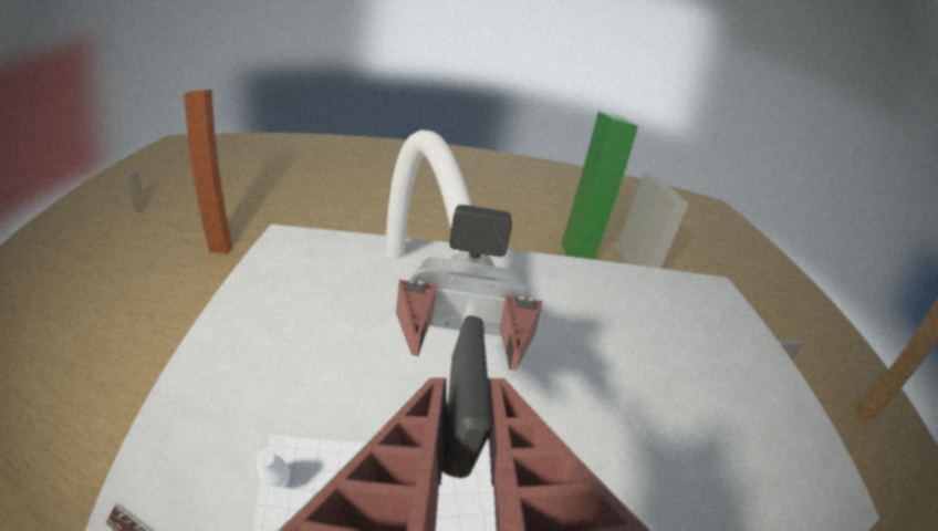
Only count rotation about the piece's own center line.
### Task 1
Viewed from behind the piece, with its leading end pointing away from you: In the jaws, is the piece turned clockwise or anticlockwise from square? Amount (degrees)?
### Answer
17° clockwise
